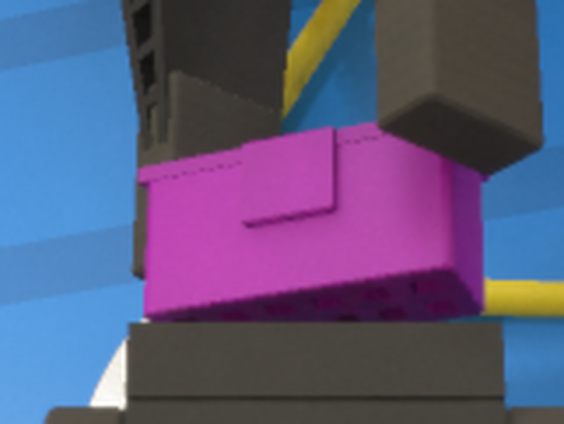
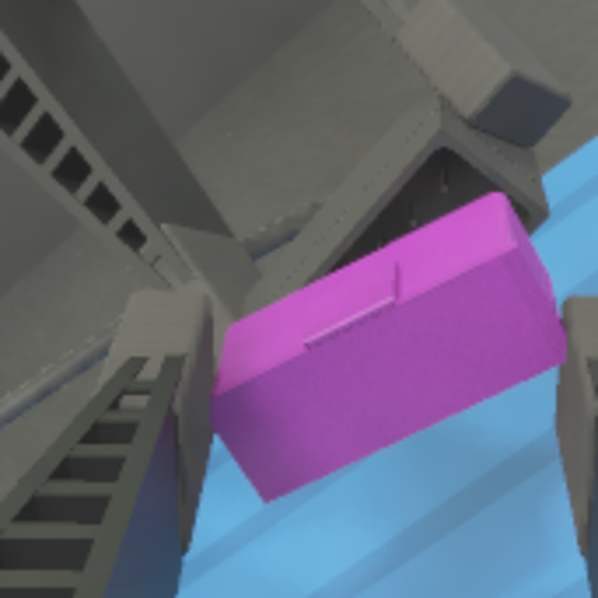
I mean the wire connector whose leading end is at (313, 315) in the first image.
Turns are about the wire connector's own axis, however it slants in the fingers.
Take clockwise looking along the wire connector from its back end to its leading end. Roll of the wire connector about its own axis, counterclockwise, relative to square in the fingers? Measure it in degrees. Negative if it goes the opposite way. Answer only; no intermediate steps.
29
